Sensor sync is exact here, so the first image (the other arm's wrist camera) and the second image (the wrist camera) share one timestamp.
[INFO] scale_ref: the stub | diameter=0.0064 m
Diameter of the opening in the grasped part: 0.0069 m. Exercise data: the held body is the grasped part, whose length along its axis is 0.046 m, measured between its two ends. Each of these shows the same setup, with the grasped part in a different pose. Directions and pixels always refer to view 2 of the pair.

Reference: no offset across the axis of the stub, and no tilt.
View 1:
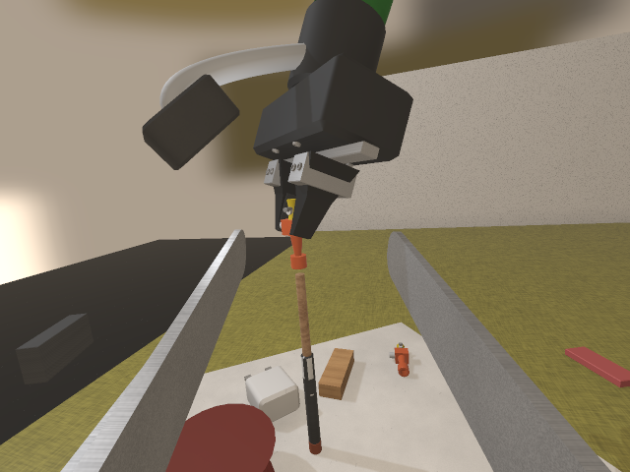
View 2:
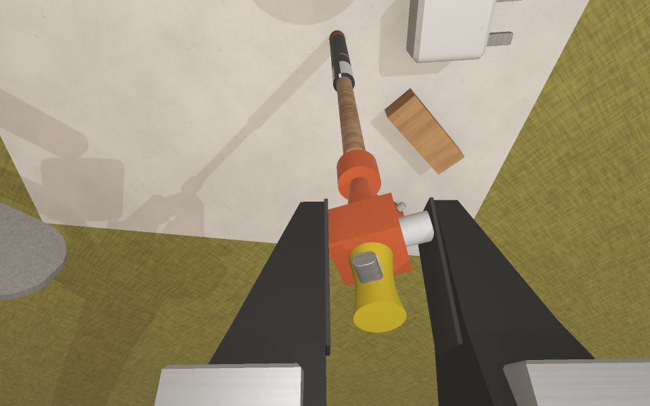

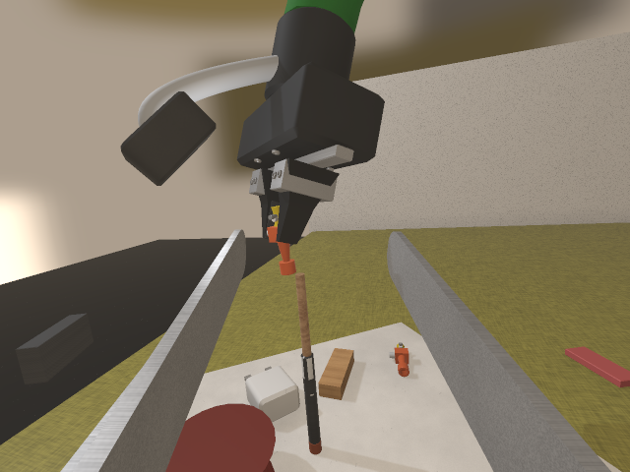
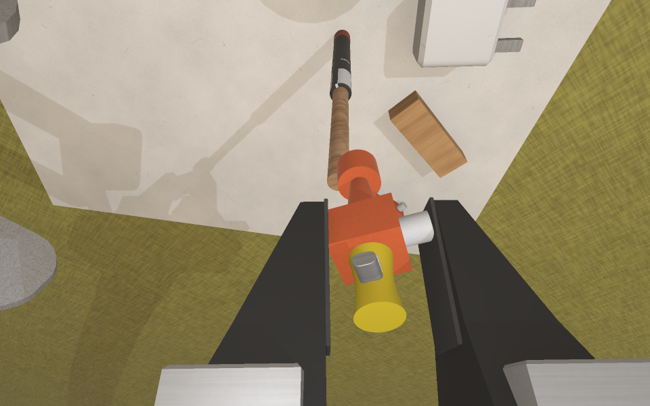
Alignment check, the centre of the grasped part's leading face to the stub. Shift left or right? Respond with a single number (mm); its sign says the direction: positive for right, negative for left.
-5.1
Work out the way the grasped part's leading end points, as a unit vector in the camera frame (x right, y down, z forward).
[-0.01, -0.62, 0.79]

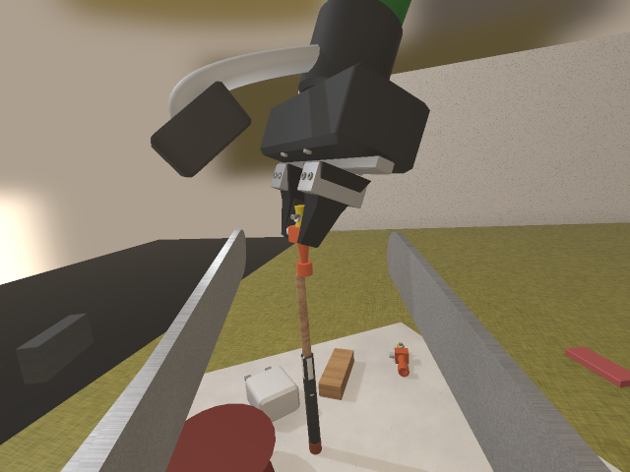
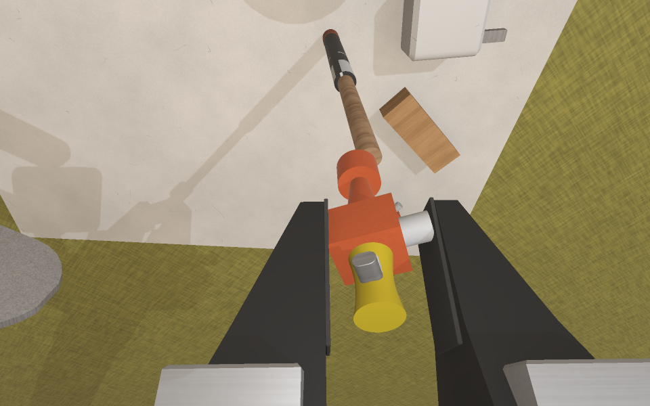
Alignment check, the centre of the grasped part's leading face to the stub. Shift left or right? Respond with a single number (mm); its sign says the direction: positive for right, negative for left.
4.1
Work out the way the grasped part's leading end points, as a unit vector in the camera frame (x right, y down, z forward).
[-0.01, -0.62, 0.79]

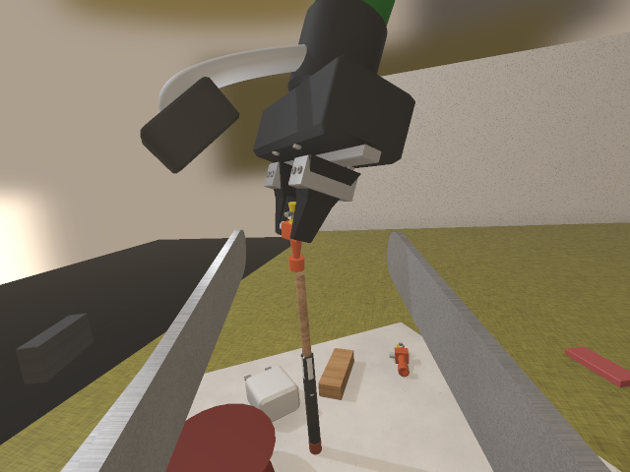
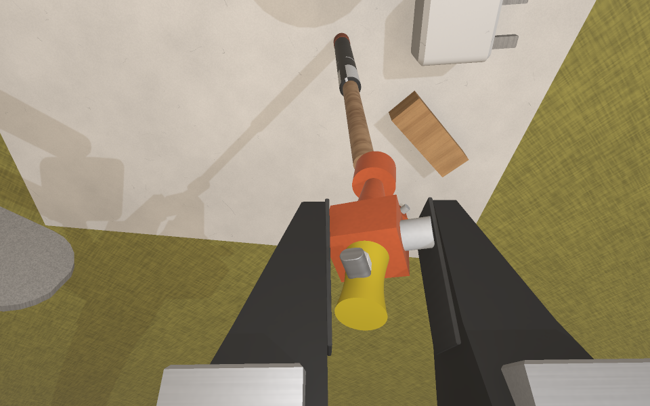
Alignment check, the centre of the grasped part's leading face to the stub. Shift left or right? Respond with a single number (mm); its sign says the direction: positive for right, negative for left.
-2.6
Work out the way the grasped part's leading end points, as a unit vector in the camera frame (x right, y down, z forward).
[0.17, -0.59, 0.79]

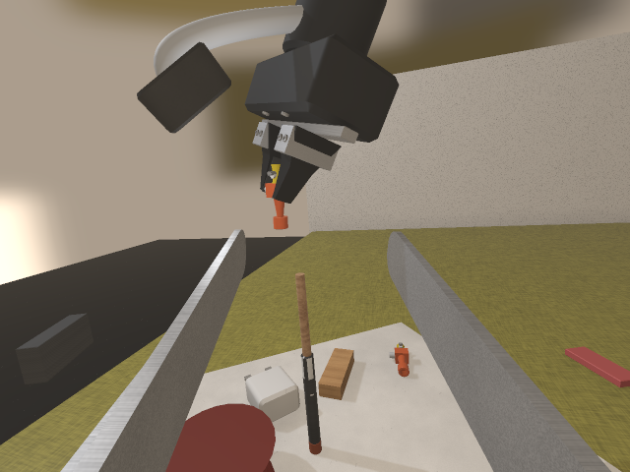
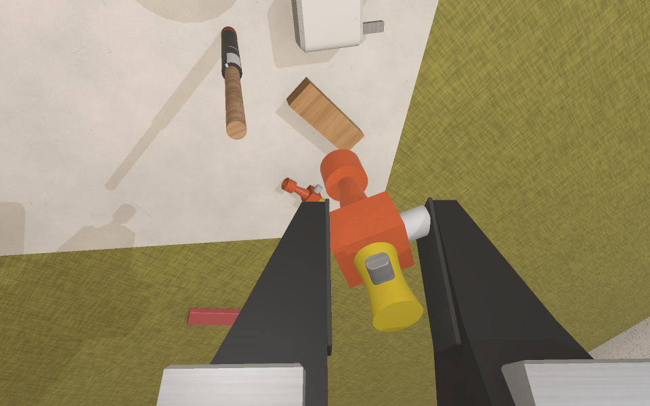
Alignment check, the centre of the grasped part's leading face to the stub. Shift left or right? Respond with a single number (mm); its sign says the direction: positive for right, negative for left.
-25.8
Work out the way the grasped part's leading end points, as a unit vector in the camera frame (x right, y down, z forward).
[-0.17, -0.62, 0.77]

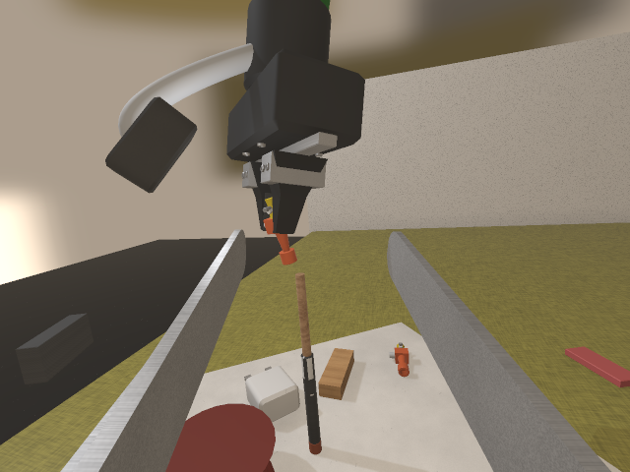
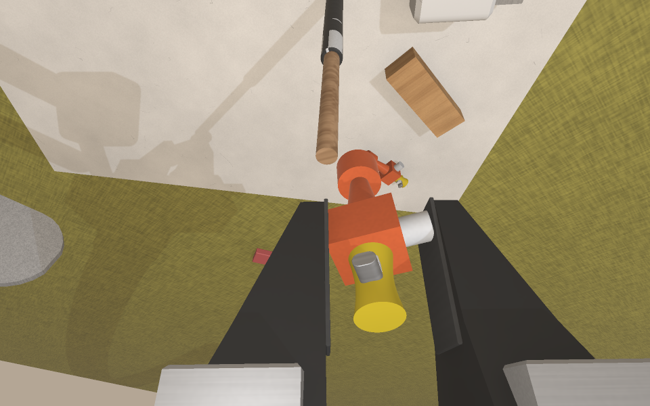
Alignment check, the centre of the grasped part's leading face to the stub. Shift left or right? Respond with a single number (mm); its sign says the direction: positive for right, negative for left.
-8.4
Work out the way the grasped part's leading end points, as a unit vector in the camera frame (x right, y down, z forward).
[-0.01, -0.62, 0.79]
